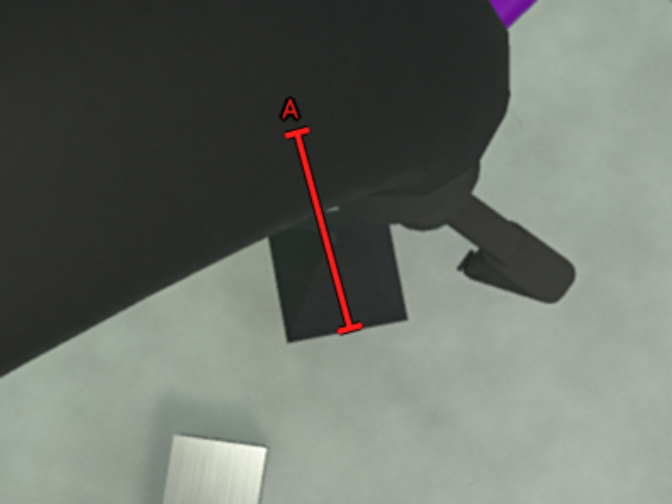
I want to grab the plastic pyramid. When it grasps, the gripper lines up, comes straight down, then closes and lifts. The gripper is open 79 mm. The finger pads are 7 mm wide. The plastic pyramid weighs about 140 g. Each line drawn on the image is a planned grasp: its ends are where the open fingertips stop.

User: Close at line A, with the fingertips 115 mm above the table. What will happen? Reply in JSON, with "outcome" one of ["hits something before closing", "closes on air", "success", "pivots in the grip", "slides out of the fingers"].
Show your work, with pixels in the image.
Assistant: Open fingertips: [297, 132] and [349, 328]
Way in: clear.
The fingers overlap it by 21 mm from their tips.
Width at the pads: 13 mm
Once gripped, the pads press on it about 10° from head-on.
Weight: about 140 g
Center of mass: [335, 263], 2 mm horizontally from the middle of where it's gripped
The pads can hold that.
Answer: {"outcome": "success"}
